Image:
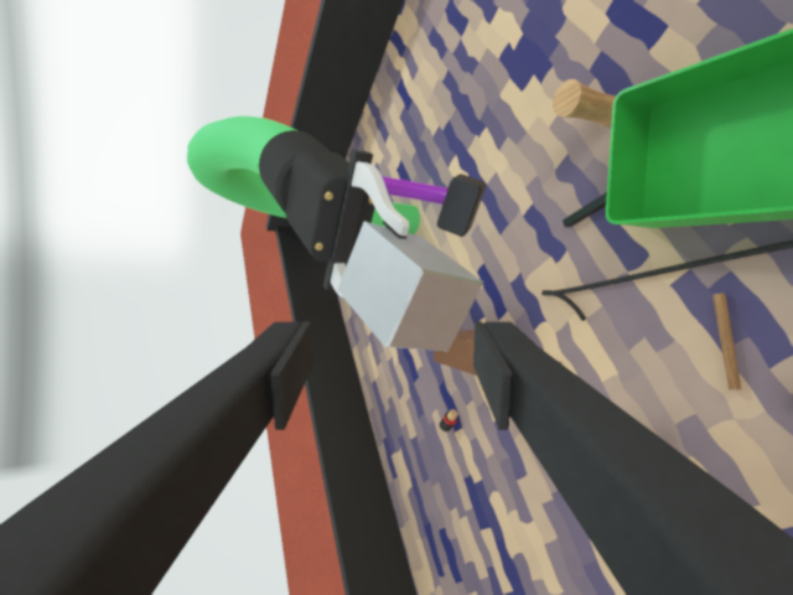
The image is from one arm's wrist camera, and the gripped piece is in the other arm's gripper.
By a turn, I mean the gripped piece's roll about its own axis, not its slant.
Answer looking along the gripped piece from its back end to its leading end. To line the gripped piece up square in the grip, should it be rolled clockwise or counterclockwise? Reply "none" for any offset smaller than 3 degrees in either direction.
clockwise
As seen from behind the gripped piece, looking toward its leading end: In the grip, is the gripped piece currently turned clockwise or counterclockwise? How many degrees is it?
counterclockwise, 11 degrees
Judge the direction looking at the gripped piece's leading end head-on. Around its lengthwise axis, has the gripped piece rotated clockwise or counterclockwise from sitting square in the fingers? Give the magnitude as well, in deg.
clockwise, 11 degrees
